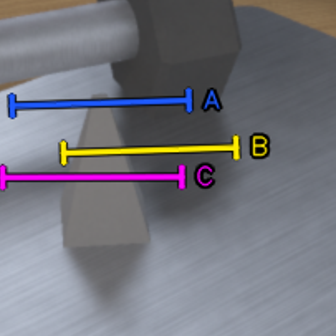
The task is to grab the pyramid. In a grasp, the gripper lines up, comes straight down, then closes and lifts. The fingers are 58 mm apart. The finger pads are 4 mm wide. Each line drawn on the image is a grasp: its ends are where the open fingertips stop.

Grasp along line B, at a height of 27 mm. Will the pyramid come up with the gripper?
Yes.
